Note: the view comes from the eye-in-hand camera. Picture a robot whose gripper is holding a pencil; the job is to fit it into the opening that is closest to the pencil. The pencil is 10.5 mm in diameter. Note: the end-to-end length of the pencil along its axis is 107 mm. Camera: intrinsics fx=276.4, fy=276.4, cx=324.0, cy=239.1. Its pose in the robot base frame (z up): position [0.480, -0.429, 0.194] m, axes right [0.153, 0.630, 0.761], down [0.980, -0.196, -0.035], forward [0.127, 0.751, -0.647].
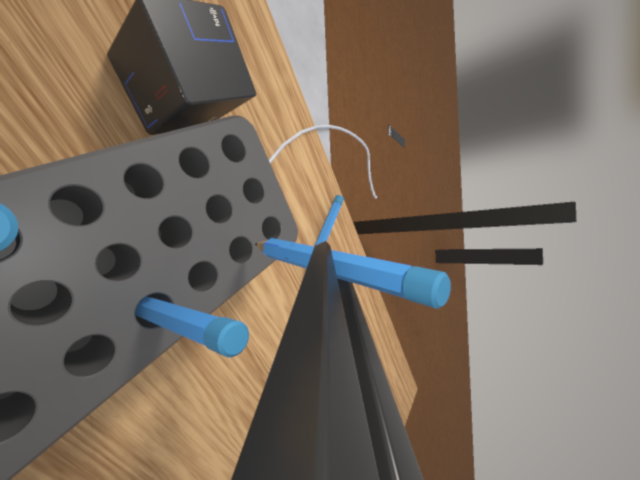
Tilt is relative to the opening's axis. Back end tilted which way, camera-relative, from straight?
Toward the camera.

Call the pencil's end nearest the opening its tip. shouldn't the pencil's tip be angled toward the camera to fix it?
yes

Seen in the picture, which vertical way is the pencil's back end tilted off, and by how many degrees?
Down, 8°

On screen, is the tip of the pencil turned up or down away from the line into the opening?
up

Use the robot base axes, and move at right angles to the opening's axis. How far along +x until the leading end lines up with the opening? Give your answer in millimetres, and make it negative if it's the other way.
2

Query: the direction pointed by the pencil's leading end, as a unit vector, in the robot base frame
[-0.12, 0.15, -0.98]

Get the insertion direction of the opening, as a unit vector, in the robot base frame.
[0.00, 0.00, -1.00]

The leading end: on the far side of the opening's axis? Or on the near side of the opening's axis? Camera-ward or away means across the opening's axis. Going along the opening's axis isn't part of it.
Far side

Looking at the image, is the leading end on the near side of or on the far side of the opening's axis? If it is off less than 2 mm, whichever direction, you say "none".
Far side

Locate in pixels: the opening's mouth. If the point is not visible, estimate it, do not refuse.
[241, 249]

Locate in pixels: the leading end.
[255, 244]

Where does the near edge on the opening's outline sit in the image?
[229, 250]

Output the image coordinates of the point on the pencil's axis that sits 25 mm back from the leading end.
[280, 250]

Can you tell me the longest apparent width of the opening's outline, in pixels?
27

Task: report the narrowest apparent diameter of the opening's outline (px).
23

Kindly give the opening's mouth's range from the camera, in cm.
16.6 cm

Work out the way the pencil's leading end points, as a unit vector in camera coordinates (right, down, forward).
[-0.67, -0.11, 0.73]

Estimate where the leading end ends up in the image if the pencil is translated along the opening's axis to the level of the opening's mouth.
[245, 244]

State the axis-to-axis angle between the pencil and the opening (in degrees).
11
